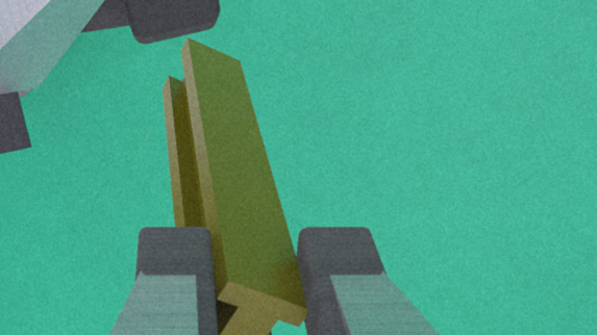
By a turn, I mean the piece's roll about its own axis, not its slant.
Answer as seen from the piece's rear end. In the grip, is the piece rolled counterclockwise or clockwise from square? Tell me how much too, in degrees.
26° clockwise
